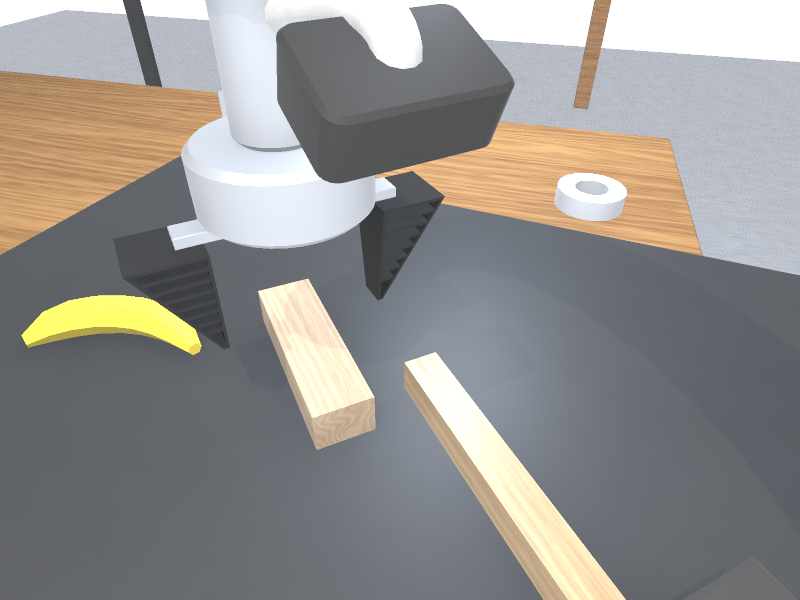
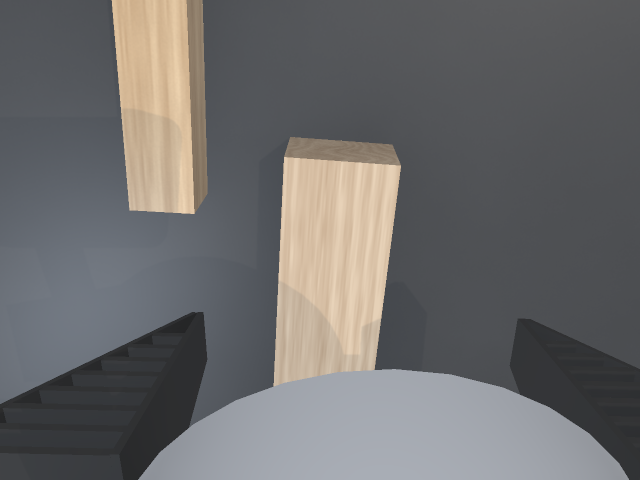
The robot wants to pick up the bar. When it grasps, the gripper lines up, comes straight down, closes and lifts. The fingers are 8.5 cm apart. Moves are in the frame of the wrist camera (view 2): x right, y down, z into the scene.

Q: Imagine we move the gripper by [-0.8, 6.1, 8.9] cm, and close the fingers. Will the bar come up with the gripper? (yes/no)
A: yes

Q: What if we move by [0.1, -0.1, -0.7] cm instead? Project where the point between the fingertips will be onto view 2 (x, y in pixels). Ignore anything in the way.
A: [362, 341]

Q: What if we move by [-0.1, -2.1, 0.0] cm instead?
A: [356, 261]
